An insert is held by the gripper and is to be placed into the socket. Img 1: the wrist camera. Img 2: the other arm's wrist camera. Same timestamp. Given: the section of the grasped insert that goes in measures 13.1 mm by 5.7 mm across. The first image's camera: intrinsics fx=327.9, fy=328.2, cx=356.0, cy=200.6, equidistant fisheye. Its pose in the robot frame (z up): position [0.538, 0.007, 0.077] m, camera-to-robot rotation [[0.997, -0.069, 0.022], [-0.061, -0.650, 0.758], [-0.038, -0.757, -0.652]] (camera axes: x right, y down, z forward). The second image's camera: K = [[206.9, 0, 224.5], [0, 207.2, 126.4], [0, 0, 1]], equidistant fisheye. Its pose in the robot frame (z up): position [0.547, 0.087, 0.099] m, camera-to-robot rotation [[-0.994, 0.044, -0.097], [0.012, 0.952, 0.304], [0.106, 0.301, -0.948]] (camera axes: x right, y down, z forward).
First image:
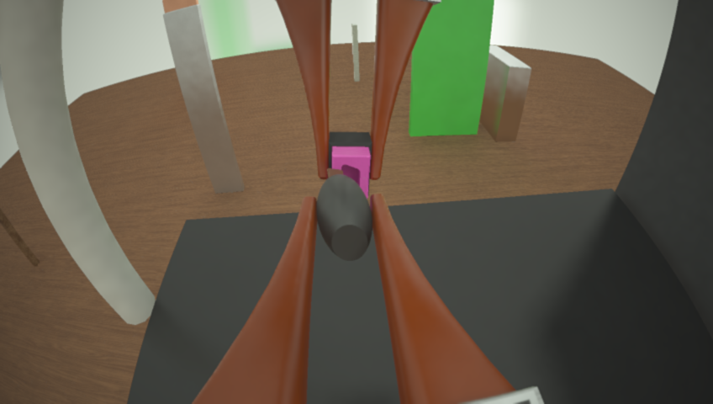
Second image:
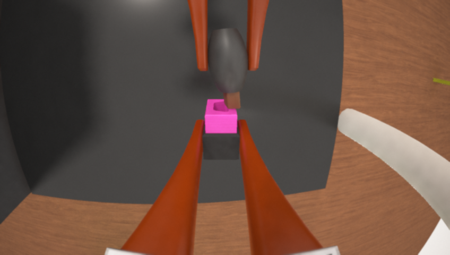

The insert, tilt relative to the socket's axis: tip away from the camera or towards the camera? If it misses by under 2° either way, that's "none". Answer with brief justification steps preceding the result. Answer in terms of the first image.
If it were straight, the insert would be seen about 28° from end-on
It's seen about 31° from end-on
Its tail end leans 31 - 28 = 3° away from the camera, so its tip points towards the camera
=> Towards
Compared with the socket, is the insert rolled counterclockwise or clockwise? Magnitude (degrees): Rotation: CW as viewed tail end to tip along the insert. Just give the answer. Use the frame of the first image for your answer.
11° counterclockwise
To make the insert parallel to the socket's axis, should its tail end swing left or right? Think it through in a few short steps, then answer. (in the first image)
Tip at (337, 180)
30 mm back along its center line: (347, 230)
If it were straight, that would be at (337, 226)
The difference has a component of 9.3 px right
At about 3.23 px/mm, that's 9.3 / 3.23 = 2.9 mm
Its tail end leans asin(2.9 / 30) = 6° that way, so its tip points left
=> Left
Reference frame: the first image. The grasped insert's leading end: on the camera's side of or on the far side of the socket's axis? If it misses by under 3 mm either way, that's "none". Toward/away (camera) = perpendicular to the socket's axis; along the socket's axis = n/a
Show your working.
The first image: tip at (337, 180), socket at (350, 181)
The second image: tip at (231, 105), socket at (221, 106)
Let g be the gap along the axis, d the offset away from the first image's camera, and s the offset to the right in the first image
s ≈ -5.1 mm
In the first image it looks -0.7 mm out along the axis: 0.47 g + 0.88 d + 0.04 s = -0.7
In the second image it looks 0.4 mm out along the axis: 0.93 g + 0.36 d - 0.02 s = 0.4
Solving: g = 0.7 mm, d = -0.9 mm
=> none
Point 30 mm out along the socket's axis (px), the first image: (354, 227)
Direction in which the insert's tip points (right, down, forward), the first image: [-0.15, -0.56, 0.81]
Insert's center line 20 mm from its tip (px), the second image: (227, 64)
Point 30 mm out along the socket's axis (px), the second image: (220, 44)
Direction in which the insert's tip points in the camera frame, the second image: [0.10, 0.91, 0.41]
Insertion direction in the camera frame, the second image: [0.00, 0.89, 0.45]
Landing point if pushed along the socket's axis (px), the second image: (231, 106)
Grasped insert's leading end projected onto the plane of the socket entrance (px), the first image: (337, 180)
